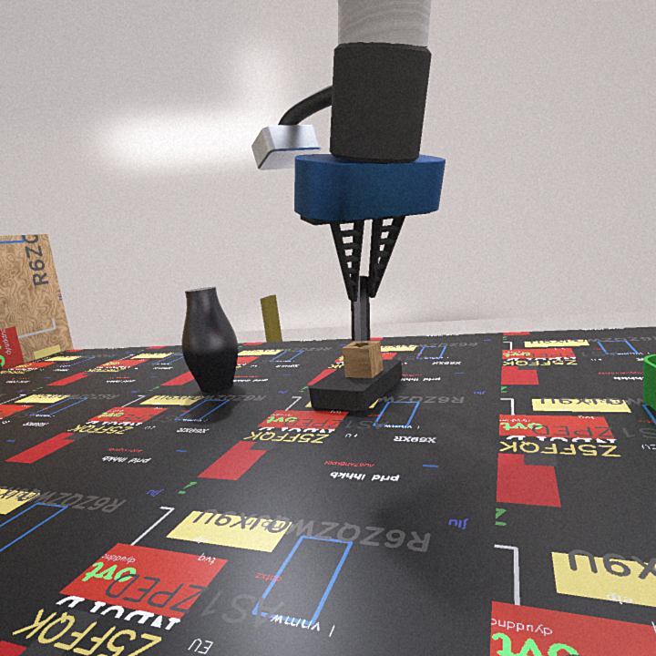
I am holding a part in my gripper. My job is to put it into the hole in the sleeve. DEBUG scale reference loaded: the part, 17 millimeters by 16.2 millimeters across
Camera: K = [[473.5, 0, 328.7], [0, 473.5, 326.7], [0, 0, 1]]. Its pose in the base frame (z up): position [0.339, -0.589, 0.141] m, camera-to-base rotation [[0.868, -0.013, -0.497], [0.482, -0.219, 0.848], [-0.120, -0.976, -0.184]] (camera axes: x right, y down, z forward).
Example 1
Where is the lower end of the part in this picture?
[360, 340]
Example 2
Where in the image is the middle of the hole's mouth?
[361, 344]
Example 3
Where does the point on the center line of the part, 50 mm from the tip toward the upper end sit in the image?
[359, 285]
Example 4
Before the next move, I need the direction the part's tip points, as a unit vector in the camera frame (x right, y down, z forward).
[0.02, 1.00, 0.00]
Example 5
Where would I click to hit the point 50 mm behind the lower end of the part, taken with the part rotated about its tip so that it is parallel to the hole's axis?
[354, 285]
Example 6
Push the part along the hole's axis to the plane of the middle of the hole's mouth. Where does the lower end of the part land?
[361, 343]
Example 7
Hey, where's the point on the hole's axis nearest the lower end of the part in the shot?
[360, 341]
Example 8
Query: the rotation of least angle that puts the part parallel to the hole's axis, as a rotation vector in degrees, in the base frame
[12, 0, 0]
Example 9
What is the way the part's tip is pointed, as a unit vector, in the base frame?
[0.00, -0.21, -0.98]
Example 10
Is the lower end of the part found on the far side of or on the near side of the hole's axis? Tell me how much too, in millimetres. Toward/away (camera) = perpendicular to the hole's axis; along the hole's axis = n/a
Unclear from this view: probably between 5 mm to the near side and 12 mm to the far side. A closer look or another angle would help.
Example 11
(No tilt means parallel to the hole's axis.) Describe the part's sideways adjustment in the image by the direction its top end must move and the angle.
Left, 5°
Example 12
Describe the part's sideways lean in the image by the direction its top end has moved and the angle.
Right, 5°
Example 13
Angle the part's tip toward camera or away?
away
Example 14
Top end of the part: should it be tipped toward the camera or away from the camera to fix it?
toward
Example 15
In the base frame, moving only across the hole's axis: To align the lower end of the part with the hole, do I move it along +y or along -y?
-y
